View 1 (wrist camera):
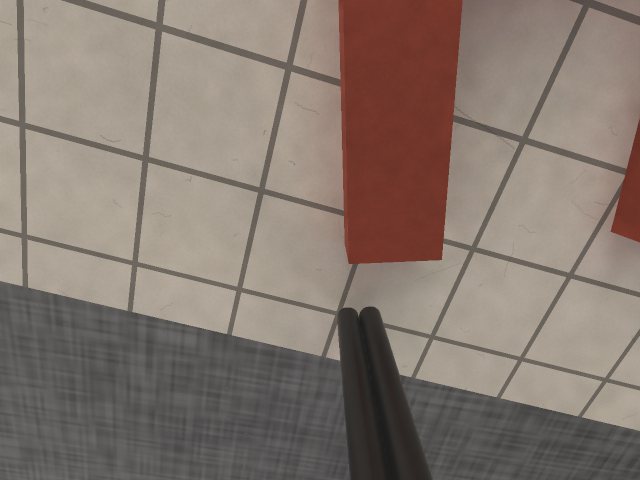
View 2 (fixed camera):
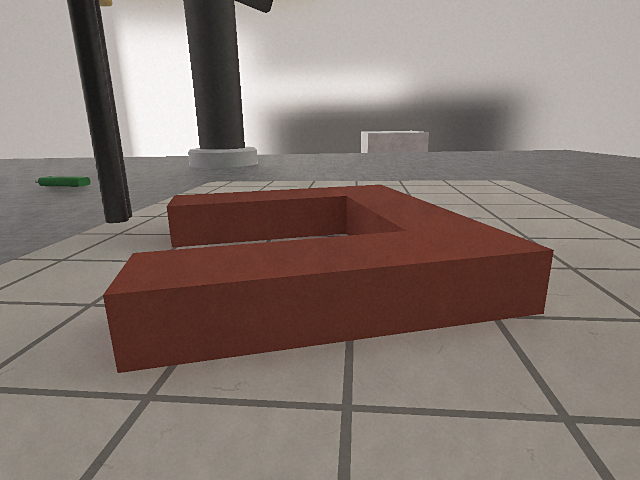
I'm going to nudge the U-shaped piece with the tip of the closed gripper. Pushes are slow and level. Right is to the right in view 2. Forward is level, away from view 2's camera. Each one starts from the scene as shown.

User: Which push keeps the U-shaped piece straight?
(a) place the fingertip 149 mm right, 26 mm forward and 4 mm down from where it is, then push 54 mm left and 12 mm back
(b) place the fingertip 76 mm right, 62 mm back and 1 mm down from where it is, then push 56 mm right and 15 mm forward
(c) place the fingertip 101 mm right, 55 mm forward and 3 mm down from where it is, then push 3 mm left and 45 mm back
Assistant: (c)

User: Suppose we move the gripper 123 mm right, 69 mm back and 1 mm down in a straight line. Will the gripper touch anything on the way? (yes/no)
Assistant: yes

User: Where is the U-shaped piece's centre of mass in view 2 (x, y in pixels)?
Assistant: [330, 235]

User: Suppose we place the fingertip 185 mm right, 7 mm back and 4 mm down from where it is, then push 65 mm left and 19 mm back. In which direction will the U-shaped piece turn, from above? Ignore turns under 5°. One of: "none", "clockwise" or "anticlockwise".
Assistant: none

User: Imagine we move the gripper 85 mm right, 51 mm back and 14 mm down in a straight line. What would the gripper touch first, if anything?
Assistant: The U-shaped piece

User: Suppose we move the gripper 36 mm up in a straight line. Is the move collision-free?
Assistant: Yes.

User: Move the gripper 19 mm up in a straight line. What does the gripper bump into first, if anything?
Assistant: Nothing

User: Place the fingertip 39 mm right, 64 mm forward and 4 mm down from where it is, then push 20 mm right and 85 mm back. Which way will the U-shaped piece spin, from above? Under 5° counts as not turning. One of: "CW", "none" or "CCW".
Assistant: CCW

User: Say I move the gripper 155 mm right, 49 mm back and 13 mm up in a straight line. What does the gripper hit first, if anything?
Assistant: The U-shaped piece

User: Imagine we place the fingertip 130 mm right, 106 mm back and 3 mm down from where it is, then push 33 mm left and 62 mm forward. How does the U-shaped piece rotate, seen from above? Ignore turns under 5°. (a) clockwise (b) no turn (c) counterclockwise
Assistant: b
